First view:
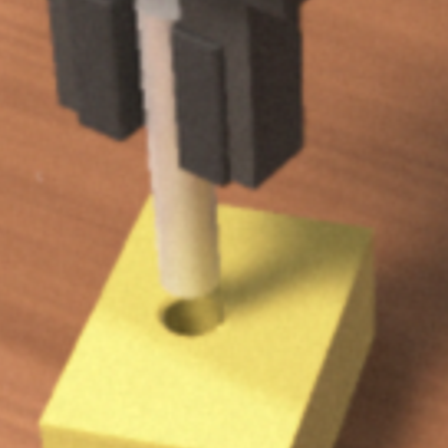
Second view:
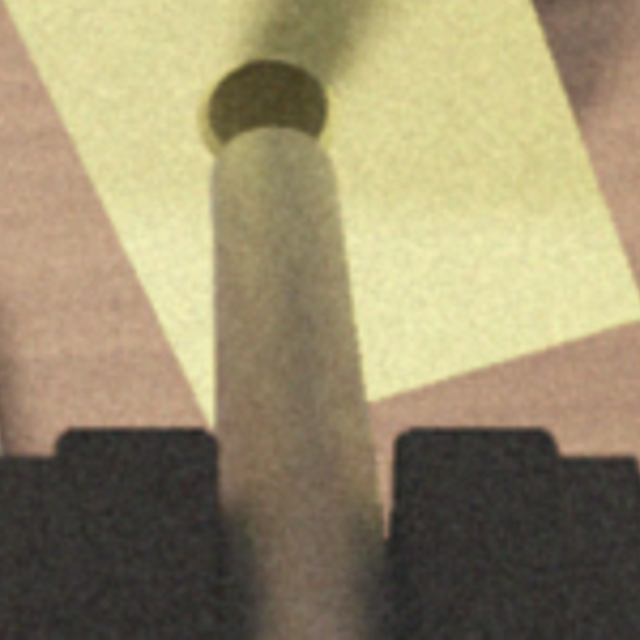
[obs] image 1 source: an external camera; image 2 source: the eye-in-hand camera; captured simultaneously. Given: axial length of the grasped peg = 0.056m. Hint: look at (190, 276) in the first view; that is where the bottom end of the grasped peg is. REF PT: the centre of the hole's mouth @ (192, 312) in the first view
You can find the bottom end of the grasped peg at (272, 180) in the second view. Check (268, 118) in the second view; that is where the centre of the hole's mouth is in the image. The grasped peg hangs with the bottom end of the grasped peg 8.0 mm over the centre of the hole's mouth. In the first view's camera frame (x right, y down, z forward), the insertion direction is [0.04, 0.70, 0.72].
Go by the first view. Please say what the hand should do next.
It's lined up and straight, so push it straight in.
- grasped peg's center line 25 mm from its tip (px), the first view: (182, 159)
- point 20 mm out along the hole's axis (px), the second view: (278, 288)
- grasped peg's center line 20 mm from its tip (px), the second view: (288, 380)
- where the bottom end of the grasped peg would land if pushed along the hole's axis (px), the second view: (269, 118)
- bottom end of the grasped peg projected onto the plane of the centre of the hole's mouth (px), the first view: (192, 313)
